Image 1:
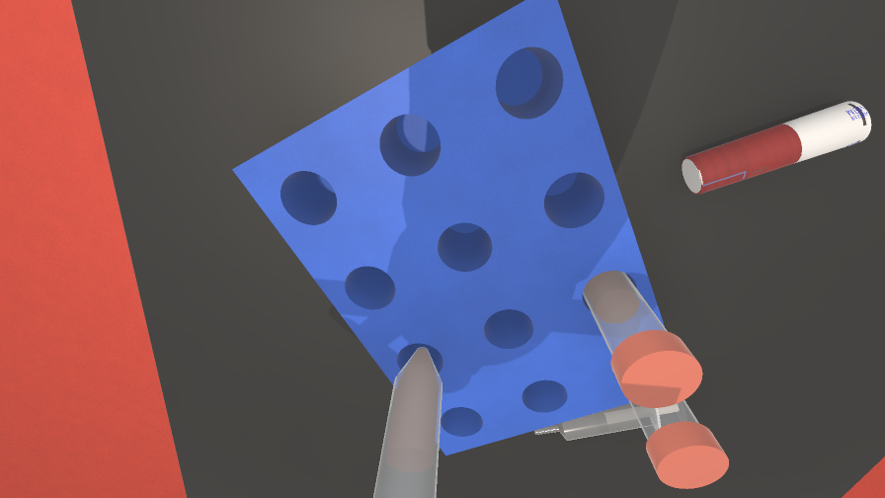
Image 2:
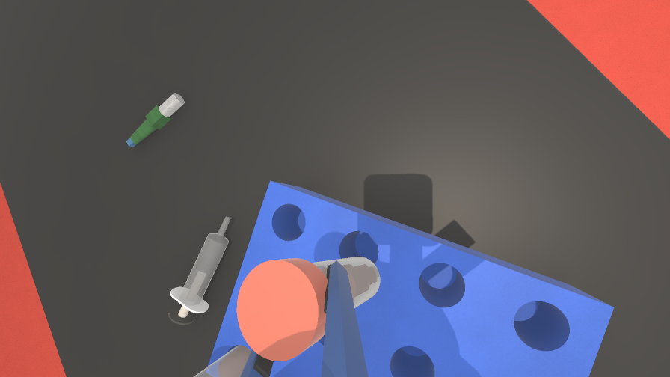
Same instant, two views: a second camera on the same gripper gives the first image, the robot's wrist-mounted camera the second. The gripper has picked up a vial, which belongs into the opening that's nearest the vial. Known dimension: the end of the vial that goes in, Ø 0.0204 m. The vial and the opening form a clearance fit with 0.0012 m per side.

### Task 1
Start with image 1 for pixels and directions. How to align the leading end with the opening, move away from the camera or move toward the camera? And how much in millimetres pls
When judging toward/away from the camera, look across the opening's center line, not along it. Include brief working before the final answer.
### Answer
Image 1: leading end at (422, 350), opening at (420, 361)
Image 2: leading end at (369, 274), opening at (358, 251)
Let g be the gap along the axis, d the offset away from image 1's camera, and s the offset to the right in image 1
s ≈ 0.4 mm
In image 1 it looks -5.0 mm out along the axis: 0.69 g + 0.73 d = -5.0
In image 2 it looks 13.5 mm across the axis (down is positive): -1.0 d + 0.08 s = 13.5
Solving: g = 7.0 mm, d = -13.5 mm
=> 13.5 mm away
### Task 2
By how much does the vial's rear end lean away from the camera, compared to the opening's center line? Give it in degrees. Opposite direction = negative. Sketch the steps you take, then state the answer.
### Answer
If it were straight, the vial would be seen about 42° from end-on
It's seen about 49° from end-on
Its rear end leans 49 - 42 = 7° away from the camera, so its leading end points toward the camera
=> 7
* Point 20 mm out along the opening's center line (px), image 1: (415, 393)
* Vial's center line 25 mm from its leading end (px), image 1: (416, 398)
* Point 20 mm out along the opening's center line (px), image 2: (350, 256)
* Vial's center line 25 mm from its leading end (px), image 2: (355, 279)
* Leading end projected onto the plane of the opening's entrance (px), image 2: (371, 272)
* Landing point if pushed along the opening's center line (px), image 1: (423, 340)
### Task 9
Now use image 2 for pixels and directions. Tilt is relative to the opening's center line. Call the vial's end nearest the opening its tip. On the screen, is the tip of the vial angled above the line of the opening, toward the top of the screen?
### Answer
No
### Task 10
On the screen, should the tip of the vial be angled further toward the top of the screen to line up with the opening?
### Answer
Yes
